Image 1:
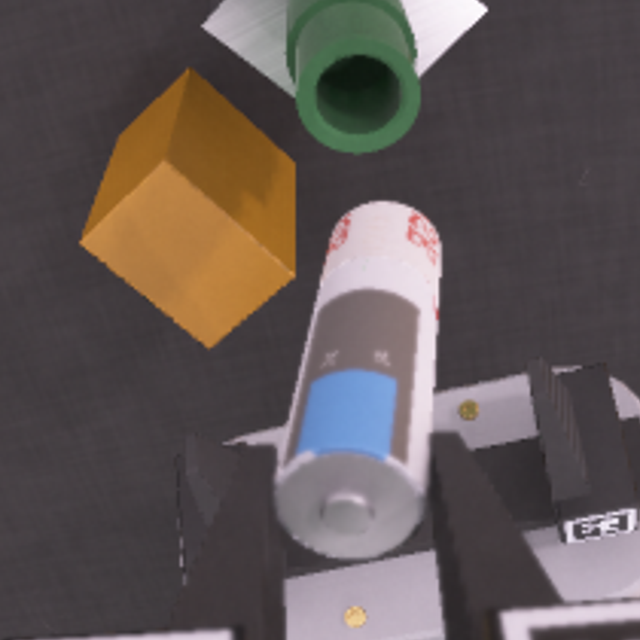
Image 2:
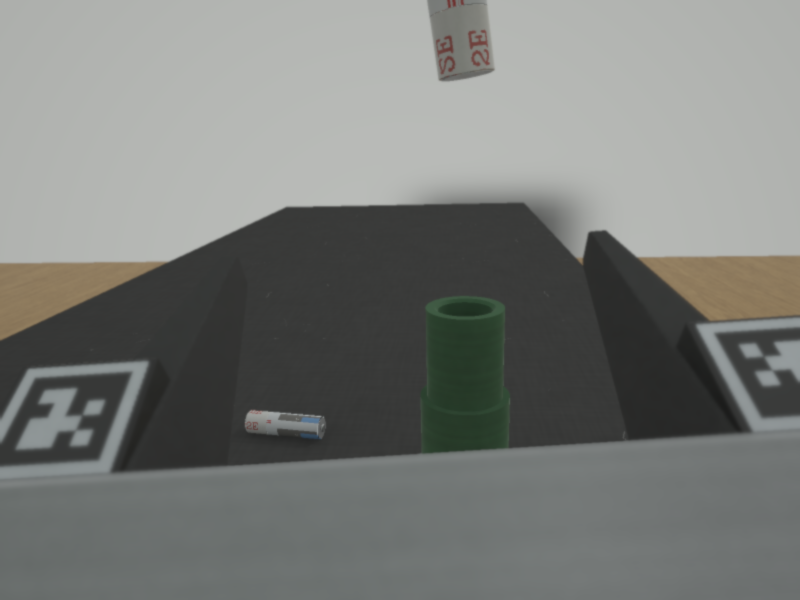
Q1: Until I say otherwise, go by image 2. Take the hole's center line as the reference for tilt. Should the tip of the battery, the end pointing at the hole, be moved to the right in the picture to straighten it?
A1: No
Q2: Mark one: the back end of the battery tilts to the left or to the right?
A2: left
